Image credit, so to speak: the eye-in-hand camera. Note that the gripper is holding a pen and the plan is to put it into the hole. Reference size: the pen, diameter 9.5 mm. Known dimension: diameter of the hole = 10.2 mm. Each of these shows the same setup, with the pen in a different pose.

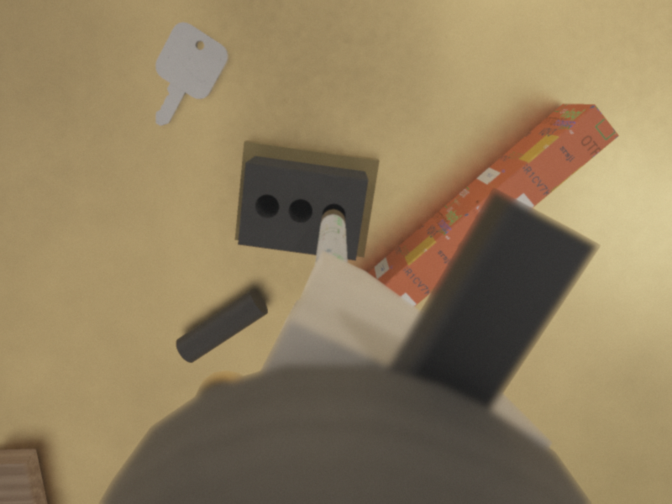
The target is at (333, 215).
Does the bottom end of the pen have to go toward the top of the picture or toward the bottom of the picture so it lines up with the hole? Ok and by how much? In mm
0.1 mm down
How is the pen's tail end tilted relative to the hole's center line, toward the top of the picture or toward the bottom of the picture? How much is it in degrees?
0°
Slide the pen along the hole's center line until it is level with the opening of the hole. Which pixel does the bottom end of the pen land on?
(333, 215)
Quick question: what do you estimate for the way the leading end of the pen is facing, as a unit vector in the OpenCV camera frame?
[0.00, -0.27, 0.96]

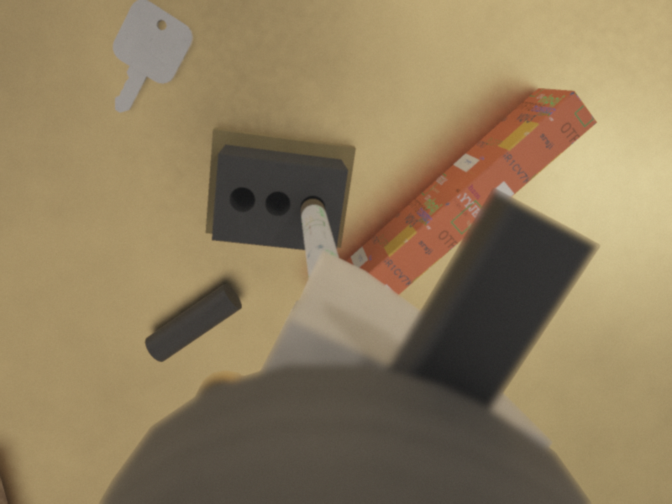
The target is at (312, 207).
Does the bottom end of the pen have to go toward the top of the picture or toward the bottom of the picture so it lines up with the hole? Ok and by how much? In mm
0.2 mm up
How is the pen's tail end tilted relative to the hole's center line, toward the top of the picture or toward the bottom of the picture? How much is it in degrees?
0°
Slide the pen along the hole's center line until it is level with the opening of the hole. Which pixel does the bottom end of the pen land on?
(312, 208)
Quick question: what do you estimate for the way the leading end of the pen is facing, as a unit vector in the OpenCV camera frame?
[-0.09, -0.31, 0.95]

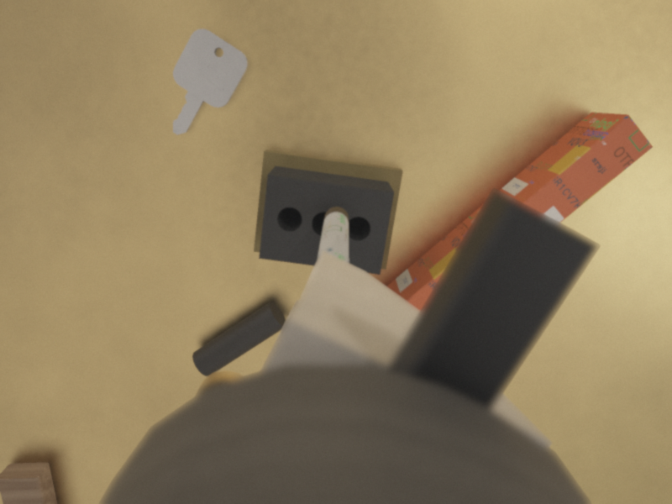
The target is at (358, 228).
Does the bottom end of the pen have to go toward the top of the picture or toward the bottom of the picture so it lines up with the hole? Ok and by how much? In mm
5.2 mm down
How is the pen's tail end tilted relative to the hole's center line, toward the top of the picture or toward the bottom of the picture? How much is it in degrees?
0°
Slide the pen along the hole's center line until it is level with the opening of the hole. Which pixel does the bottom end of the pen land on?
(336, 216)
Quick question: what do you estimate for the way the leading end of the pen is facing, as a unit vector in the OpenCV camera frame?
[0.02, -0.28, 0.96]

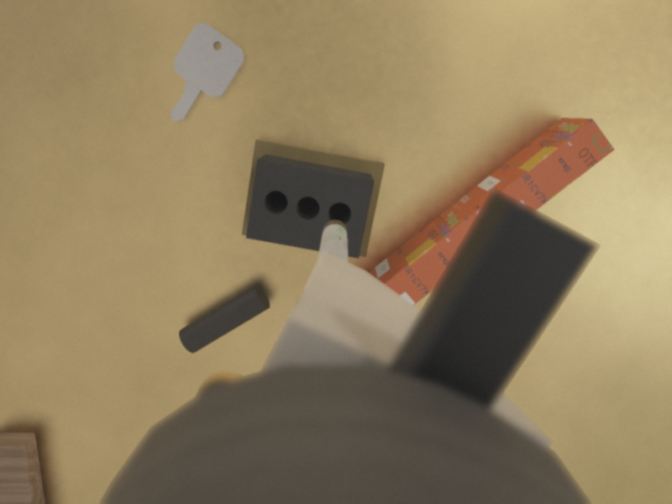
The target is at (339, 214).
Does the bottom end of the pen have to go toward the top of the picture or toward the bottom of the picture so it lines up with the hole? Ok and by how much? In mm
3.3 mm up
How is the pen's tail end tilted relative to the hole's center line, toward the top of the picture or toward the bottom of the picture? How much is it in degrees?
2° up
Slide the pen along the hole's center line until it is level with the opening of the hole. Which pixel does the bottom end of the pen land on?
(335, 221)
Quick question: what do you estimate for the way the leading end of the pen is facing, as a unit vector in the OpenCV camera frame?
[0.01, -0.22, 0.98]

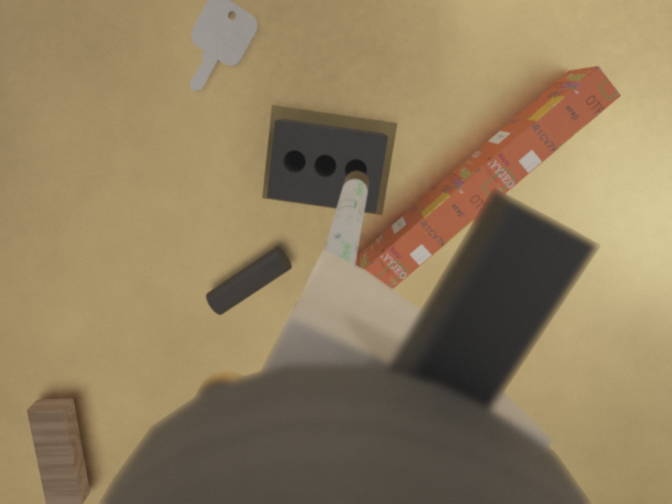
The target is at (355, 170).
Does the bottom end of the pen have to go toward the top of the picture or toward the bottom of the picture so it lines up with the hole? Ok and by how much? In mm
0.1 mm up
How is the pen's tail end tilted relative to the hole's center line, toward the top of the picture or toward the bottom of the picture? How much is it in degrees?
11° down
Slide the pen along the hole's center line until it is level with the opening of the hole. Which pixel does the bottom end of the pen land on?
(355, 170)
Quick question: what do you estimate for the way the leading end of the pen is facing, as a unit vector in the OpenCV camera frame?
[0.11, -0.43, 0.90]

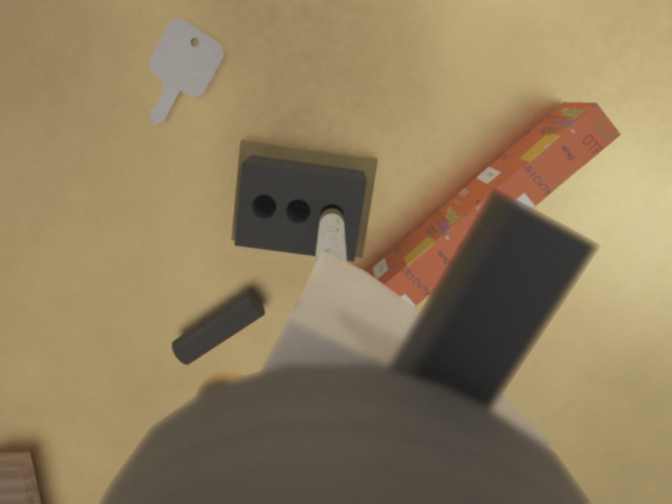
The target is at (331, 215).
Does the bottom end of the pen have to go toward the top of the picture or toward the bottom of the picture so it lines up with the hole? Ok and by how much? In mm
0.0 mm
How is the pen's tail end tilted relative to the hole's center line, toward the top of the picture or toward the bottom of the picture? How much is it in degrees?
0°
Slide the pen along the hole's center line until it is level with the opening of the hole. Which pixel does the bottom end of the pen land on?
(331, 215)
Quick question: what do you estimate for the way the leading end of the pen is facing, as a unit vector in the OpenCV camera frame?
[0.00, -0.27, 0.96]

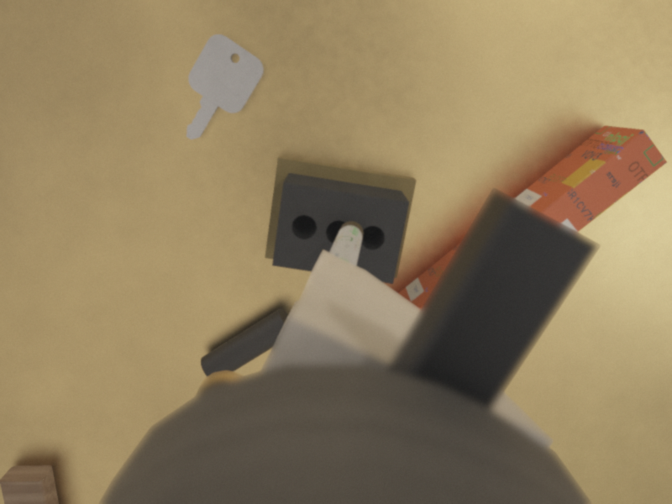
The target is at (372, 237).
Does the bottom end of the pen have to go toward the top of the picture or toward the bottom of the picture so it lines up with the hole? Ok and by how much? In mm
2.9 mm down
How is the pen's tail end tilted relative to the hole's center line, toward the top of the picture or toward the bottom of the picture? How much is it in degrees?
3° up
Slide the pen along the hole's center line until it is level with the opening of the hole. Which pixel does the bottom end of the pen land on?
(351, 231)
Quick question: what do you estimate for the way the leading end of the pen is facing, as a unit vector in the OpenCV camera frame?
[0.09, -0.21, 0.97]
